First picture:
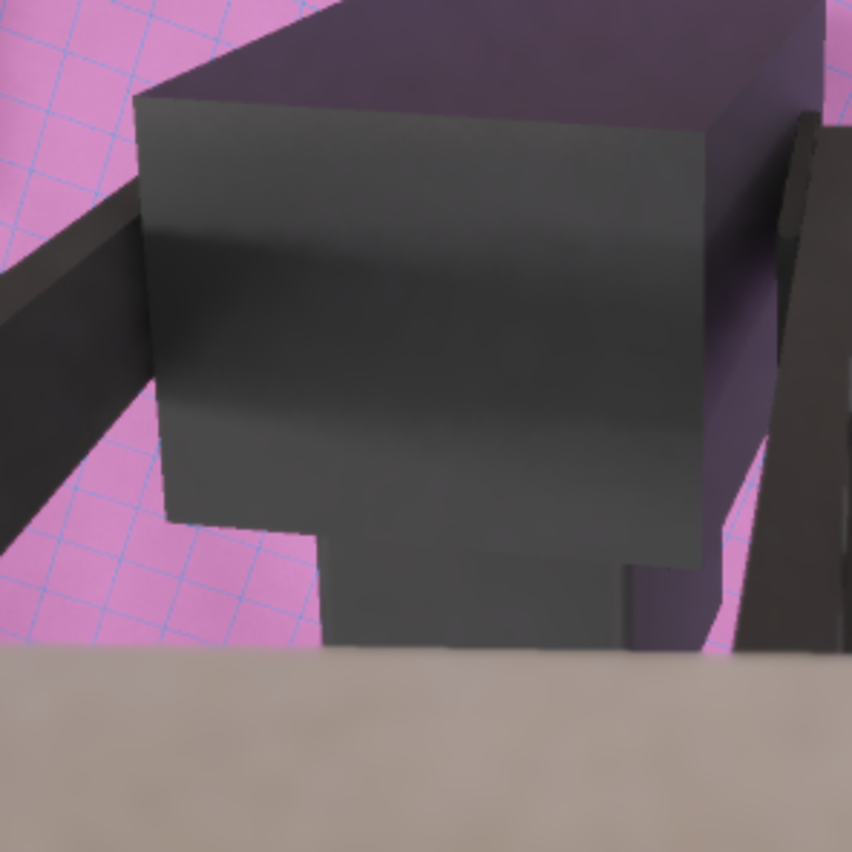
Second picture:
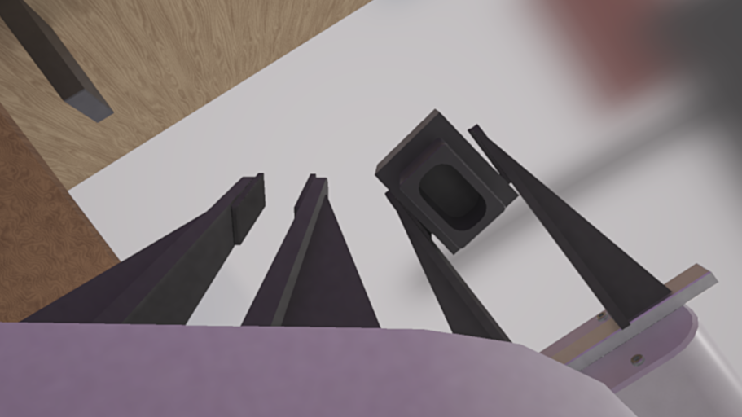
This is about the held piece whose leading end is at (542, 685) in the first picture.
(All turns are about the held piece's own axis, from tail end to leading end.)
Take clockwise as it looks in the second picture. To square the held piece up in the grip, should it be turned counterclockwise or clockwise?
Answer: Clockwise

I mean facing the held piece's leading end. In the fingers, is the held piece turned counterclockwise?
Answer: Yes

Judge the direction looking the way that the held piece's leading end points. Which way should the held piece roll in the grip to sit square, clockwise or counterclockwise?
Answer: Counterclockwise

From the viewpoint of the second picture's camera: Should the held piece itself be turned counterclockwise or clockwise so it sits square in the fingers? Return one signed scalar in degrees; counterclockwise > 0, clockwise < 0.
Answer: -6.7
